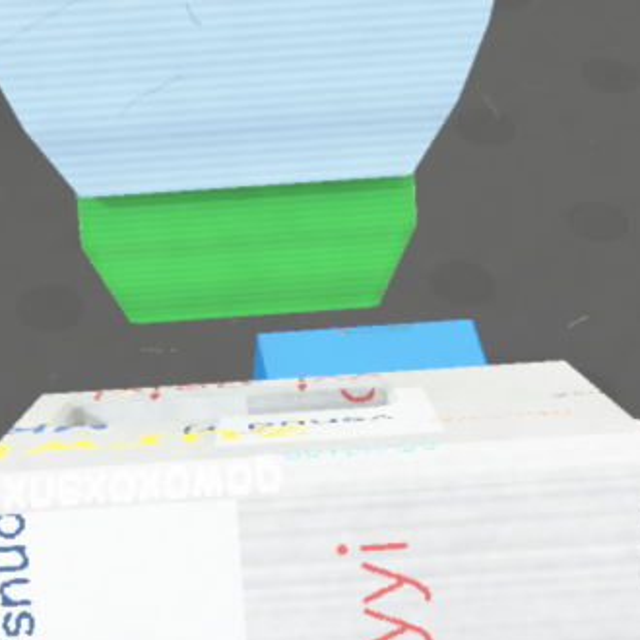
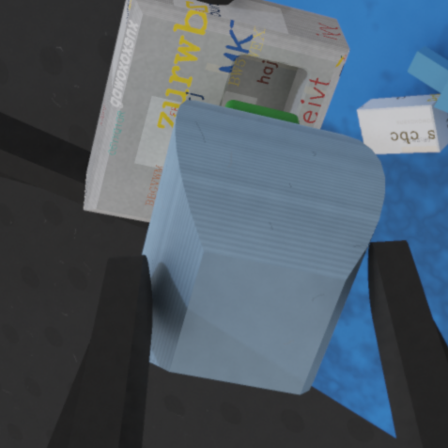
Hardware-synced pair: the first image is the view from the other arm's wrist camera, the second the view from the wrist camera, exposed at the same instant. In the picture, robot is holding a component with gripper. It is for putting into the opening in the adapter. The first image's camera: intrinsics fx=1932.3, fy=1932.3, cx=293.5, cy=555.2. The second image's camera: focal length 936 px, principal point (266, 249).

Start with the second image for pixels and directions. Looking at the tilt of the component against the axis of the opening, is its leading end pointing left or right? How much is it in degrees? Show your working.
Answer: Leading end at (246, 148)
30 mm back along its center line: (251, 245)
If it were straight, that would be at (265, 248)
The difference has a component of 13.4 px left
At about 6.71 px/mm, that's 13.4 / 6.71 = 2.0 mm
Its back end leans asin(2.0 / 30) = 4° that way, so its leading end points right
So: 4 deg right
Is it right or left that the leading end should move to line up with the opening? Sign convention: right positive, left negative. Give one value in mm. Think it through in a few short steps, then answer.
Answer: Leading end at (246, 148), opening at (256, 119)
Gap along the axis ≈ 6.9 mm
Pushed straight in, it lands at (243, 129)
Its miss has a component of 14.7 px left
Scale that way ≈ 5.54 px/mm
Offset = 14.7 / 5.54 = 2.7 mm
So: 2.7
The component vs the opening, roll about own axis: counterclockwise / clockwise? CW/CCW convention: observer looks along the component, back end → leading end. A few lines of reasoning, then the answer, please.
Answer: Across its leading end, its midline runs from (220, 142) to (272, 154)
Matched to the opening, that would run from (220, 141) to (272, 155)
So it's rolled about 2° counterclockwise
So: Counterclockwise
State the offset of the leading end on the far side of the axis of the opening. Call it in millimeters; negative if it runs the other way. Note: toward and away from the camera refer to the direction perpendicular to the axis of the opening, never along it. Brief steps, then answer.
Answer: The second image: leading end at (246, 148), opening at (256, 119)
The first image: leading end at (253, 303), opening at (225, 402)
Let g be the gap along the axis, d the offset away from the second image's camera, and s the offset to the right in the second image
s ≈ -2.6 mm
In the second image it looks 4.5 mm out along the axis: 0.48 g + 0.88 d + 0.01 s = 4.5
In the first image it looks 6.6 mm out along the axis: 0.99 g + 0.06 d + 0.12 s = 6.6
Solving: g = 6.9 mm, d = 1.4 mm
So: 1.4
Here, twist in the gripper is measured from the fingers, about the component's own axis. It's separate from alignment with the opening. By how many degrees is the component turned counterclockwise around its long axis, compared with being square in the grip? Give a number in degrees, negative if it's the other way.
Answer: -18
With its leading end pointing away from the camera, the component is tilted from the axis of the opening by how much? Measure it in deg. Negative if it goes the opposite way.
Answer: 2
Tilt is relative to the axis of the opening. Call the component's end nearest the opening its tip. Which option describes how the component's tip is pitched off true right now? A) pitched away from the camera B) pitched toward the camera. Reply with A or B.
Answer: A
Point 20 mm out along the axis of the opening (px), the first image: (204, 109)
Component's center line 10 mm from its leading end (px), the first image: (243, 155)
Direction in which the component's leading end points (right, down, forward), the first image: [0.06, 0.96, 0.29]
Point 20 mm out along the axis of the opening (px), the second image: (268, 177)
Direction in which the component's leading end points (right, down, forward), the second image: [-0.04, -0.57, 0.82]
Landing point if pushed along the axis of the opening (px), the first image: (260, 403)
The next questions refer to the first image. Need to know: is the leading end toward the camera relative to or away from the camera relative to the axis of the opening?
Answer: Toward
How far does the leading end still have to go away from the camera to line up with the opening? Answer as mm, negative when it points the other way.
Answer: 1.8
